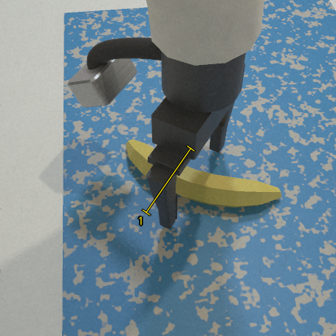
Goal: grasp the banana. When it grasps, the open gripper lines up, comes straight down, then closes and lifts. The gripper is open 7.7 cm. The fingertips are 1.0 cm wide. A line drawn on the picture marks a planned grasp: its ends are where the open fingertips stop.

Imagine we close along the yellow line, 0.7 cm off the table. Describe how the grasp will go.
It's held firmly, and lifts cleanly.
